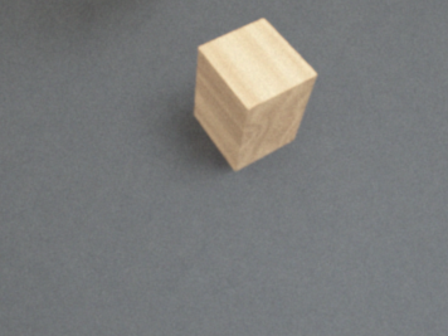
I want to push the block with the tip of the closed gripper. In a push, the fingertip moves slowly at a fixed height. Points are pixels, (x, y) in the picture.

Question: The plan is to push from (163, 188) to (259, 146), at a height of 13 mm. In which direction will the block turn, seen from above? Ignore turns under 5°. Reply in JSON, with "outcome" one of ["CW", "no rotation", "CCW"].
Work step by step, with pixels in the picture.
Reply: In the picture, it goes mostly right.
The center of mass is at (249, 96). Projected to the push's height, it's at (245, 113).
The push's line passes below the center of mass.
Pushing right, below the center of mass, turns it counterclockwise.
Answer: {"outcome": "CCW"}
